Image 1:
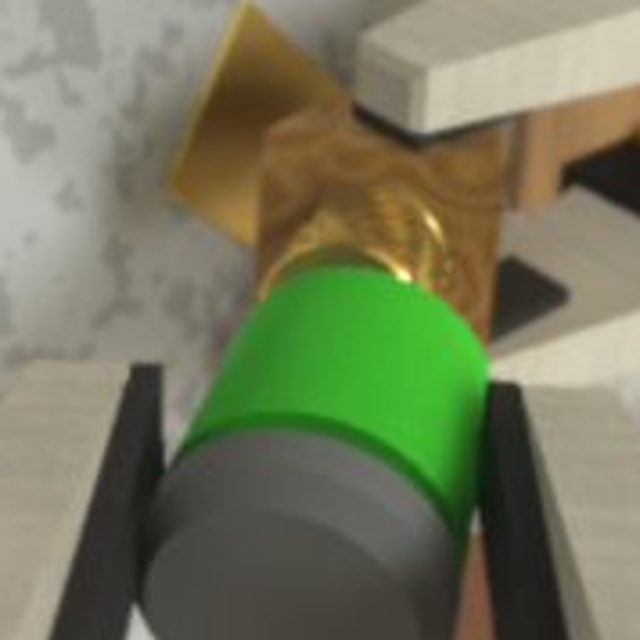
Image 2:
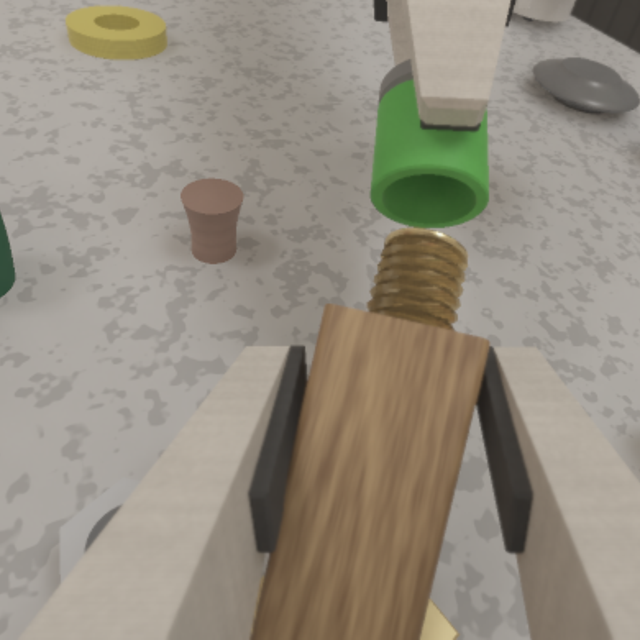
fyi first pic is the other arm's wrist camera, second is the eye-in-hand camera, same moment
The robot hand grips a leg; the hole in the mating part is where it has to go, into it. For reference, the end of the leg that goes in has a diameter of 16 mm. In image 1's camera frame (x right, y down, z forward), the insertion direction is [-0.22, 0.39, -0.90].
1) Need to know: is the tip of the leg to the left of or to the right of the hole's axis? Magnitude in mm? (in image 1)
3.5 mm left
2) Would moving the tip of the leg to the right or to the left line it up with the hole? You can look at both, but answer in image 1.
Right
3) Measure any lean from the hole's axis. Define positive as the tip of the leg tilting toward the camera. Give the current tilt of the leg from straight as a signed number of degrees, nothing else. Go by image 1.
10
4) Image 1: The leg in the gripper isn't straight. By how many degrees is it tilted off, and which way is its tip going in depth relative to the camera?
10°, tip toward the camera
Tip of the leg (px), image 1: (338, 322)
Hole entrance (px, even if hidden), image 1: (361, 379)
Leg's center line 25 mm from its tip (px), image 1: (383, 235)
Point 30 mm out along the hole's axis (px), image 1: (416, 216)
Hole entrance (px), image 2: (429, 200)
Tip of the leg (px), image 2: (426, 247)
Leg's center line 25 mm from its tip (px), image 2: (395, 382)
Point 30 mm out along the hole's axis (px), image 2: (423, 363)
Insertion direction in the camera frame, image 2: [0.06, -0.89, 0.45]
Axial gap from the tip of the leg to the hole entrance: 7.8 mm
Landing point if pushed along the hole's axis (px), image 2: (428, 211)
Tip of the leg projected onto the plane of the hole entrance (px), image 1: (319, 371)
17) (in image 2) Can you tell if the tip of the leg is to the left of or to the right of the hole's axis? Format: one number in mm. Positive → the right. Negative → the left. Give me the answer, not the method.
-0.1
